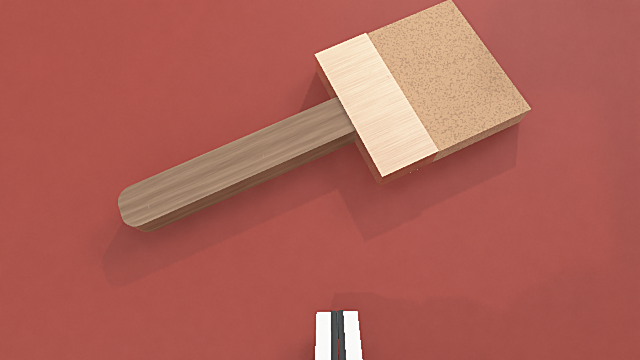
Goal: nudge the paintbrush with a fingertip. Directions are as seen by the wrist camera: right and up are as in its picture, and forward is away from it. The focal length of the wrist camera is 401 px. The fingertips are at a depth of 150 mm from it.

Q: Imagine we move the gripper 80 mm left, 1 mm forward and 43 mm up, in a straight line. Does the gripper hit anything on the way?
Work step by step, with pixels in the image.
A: Path of the gripper's tip: (337, 321) to (125, 205)
Height above the table: 7 mm to 23 mm
Nothing is in the way.
Answer: No.
